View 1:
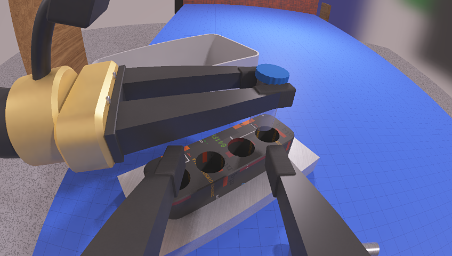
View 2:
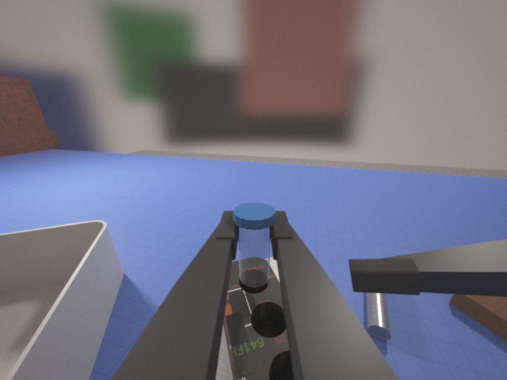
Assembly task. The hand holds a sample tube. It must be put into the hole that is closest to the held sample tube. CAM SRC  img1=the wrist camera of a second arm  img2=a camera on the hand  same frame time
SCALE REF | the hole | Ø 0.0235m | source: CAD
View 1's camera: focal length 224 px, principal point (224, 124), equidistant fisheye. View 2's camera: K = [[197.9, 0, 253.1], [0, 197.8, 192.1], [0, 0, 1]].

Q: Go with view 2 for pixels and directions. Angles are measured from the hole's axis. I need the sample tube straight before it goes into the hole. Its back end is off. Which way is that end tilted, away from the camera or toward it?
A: Away from the camera.
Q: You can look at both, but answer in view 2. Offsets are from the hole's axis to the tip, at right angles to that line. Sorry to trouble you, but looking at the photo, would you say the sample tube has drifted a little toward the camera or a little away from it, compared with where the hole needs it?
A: toward
